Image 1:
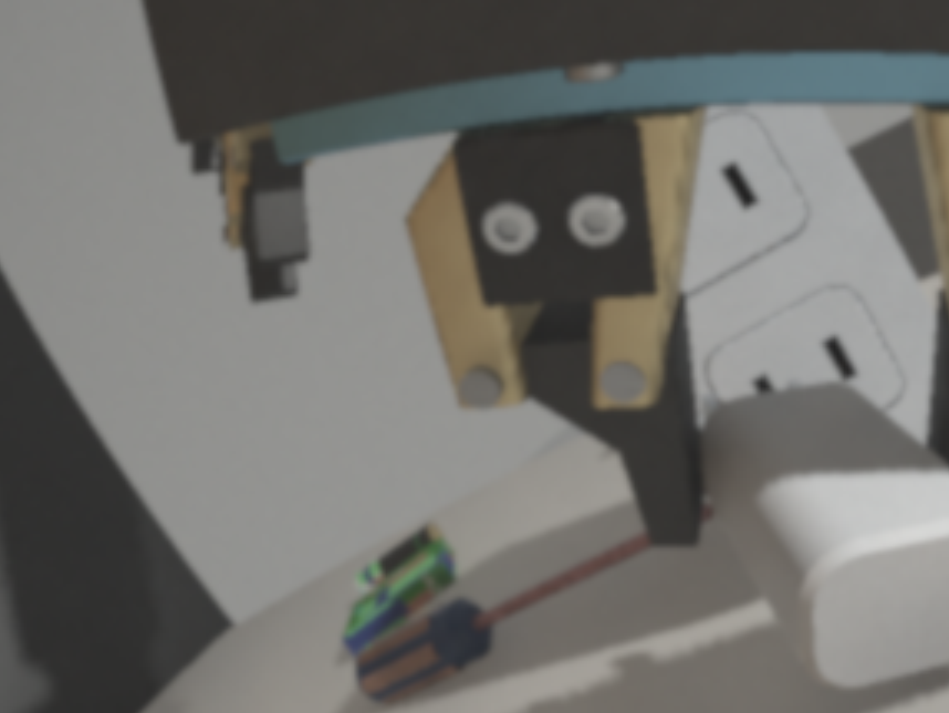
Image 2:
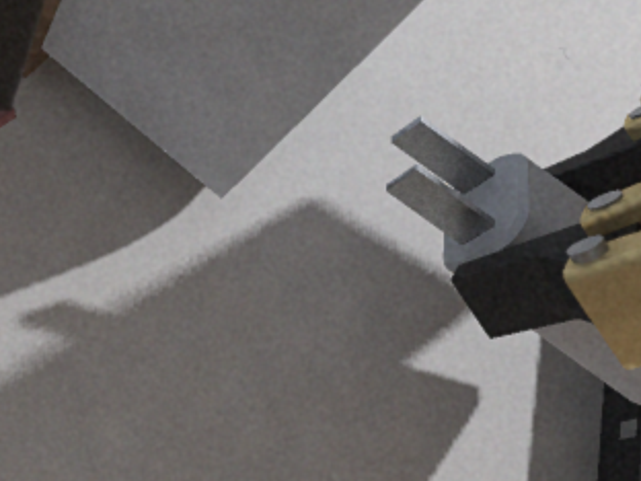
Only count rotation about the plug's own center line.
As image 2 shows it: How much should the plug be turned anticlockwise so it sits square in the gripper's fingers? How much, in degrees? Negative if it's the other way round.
2
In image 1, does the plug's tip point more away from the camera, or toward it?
Away
